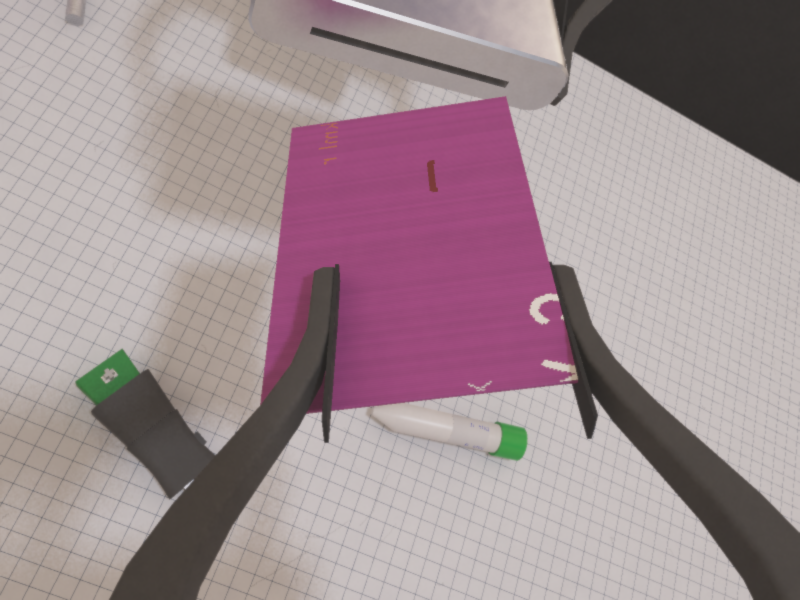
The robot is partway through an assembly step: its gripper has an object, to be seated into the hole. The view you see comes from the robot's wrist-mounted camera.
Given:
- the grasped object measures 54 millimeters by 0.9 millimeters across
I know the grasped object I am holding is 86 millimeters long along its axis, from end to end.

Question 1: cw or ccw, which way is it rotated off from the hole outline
ccw

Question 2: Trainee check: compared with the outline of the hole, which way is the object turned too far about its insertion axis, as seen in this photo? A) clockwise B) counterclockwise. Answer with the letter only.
B

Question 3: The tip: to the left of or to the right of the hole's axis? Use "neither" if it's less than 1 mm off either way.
Left

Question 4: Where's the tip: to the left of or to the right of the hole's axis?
Left

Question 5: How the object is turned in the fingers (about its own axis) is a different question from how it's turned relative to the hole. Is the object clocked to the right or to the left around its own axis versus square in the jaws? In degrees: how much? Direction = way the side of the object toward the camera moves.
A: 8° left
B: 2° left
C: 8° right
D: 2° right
A

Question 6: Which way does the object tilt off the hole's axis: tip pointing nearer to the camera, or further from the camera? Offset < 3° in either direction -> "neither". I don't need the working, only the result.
Further

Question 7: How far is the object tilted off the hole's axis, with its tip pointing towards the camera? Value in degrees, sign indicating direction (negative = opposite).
-13
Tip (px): [397, 113]
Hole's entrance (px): [413, 58]
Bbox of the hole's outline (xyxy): [309, 26, 509, 87]
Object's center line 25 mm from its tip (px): [401, 175]
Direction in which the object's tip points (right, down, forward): [-0.04, -0.74, 0.67]
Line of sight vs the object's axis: 33°
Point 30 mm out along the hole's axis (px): [419, 146]
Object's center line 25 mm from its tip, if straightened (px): [401, 193]
